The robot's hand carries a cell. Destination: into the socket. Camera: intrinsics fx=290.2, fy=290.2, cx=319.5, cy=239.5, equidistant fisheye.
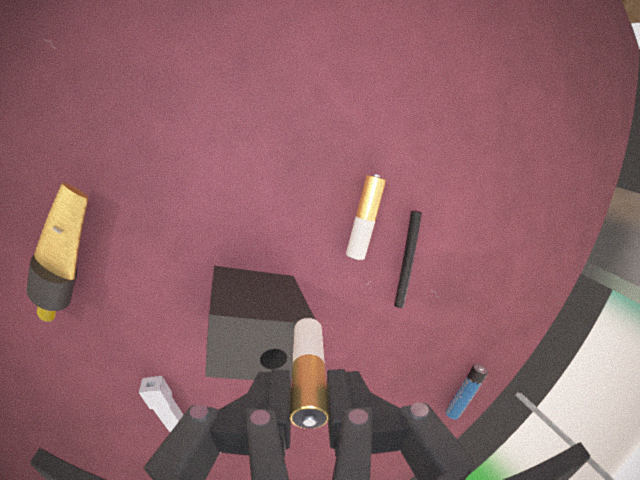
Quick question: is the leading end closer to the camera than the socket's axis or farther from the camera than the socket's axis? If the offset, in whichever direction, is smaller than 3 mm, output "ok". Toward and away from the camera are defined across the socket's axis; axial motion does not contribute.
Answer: Closer

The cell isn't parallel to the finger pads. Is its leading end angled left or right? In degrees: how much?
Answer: 0°

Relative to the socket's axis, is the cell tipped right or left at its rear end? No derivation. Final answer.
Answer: Left

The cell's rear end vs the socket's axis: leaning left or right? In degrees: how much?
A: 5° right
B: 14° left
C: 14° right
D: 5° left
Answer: B

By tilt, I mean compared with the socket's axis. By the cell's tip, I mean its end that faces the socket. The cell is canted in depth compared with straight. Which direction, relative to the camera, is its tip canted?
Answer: Away from the camera

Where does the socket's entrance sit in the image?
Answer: (273,359)

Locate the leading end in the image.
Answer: (308,328)

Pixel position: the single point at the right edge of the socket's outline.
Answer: (286,355)

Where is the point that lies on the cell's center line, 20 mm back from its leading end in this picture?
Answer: (308,362)

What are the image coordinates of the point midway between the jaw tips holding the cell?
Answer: (308,384)

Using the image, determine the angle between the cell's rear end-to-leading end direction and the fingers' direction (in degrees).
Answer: 0

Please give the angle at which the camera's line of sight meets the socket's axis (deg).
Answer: 42

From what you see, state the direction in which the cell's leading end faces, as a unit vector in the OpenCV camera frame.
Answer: [-0.04, -0.31, 0.95]

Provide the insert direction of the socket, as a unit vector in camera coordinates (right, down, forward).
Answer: [-0.29, -0.31, 0.91]

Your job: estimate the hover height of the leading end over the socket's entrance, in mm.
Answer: 2.5

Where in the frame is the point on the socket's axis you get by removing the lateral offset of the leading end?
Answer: (274,363)

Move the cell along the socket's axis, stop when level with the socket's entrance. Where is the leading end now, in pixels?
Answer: (306,325)
